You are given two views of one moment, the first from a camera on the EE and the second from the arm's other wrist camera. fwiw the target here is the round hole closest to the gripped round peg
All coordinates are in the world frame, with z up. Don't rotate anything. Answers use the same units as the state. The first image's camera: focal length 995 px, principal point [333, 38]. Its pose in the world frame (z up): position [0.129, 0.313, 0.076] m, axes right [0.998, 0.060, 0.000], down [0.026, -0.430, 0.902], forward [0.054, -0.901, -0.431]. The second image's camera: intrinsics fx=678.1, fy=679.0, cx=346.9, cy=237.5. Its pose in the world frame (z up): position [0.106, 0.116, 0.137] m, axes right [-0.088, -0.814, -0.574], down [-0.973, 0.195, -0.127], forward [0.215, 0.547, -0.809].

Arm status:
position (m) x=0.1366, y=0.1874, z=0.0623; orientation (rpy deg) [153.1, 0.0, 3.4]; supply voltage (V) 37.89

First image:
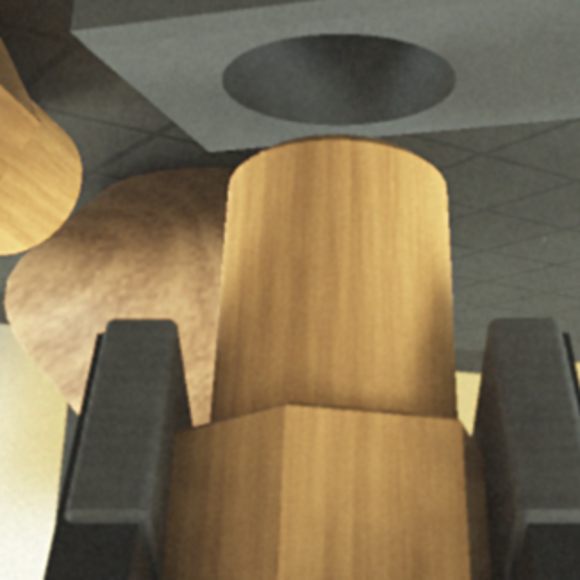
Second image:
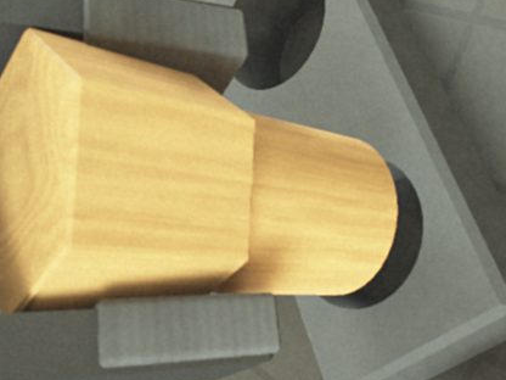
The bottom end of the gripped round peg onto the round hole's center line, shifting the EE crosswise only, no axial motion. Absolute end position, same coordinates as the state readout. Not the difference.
x=0.1365, y=0.1929, z=0.0623

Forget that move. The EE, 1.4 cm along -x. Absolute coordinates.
x=0.1226, y=0.1874, z=0.0623
